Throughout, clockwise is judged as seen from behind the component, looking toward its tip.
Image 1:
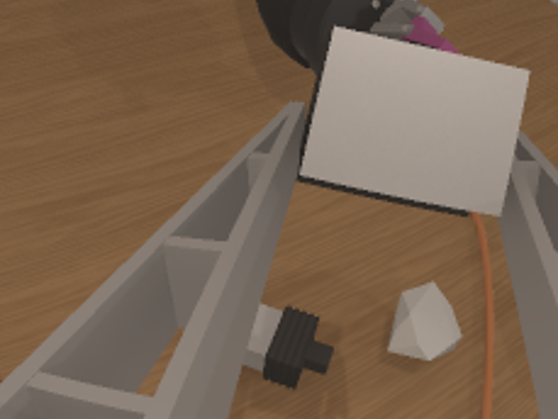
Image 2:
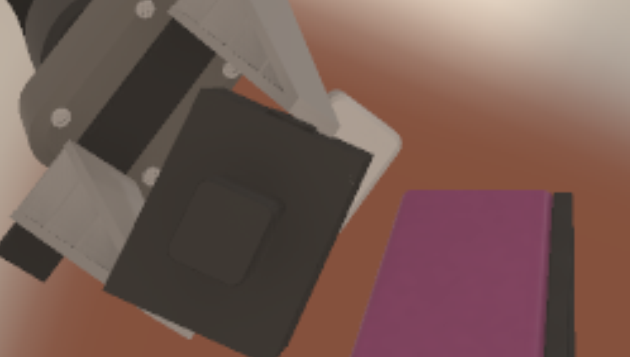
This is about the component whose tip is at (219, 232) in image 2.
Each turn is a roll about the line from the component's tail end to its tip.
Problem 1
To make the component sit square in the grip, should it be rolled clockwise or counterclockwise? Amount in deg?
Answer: counterclockwise, 11 deg
